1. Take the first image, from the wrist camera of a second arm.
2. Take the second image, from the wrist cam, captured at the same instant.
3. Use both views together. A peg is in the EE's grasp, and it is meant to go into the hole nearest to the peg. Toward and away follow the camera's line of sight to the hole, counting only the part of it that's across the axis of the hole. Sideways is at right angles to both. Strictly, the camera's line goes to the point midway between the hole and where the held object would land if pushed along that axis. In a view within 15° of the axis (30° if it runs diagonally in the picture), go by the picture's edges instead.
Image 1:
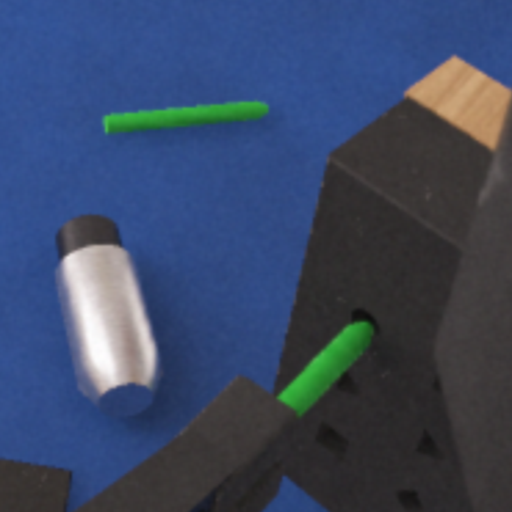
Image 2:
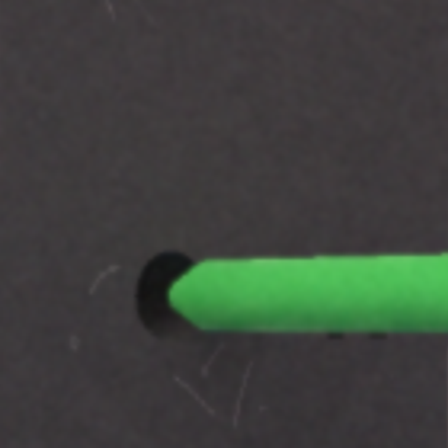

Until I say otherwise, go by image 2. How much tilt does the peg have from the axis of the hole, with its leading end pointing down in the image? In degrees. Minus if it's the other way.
+1

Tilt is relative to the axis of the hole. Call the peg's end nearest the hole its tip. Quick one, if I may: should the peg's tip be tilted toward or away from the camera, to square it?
Away

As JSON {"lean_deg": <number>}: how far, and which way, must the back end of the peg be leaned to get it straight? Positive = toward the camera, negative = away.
{"lean_deg": 6}
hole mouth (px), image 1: (365, 324)
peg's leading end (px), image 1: (367, 326)
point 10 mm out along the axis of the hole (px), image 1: (330, 353)
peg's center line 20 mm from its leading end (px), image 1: (304, 391)
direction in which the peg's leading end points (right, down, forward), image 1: [0.69, -0.50, 0.52]
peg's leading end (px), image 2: (180, 296)
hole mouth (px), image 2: (171, 296)
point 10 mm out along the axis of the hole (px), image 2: (262, 297)
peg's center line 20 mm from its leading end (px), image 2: (392, 294)
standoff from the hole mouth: 0.3 mm
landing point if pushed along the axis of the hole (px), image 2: (177, 296)
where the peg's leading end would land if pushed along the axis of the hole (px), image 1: (368, 326)
